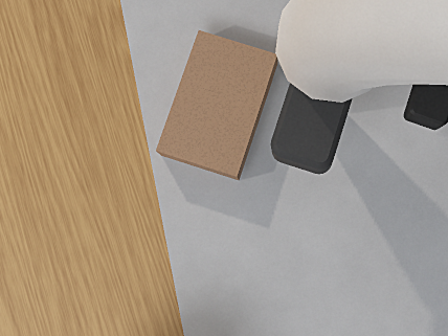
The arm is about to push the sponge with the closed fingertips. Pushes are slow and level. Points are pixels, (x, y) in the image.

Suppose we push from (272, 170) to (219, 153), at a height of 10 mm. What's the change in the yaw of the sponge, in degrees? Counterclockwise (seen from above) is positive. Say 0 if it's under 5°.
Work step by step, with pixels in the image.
In the image, it goes mostly left.
The center of mass is at (218, 105).
The push's line passes below the center of mass.
Pushing left, below the center of mass, turns it clockwise.
Answer: -21
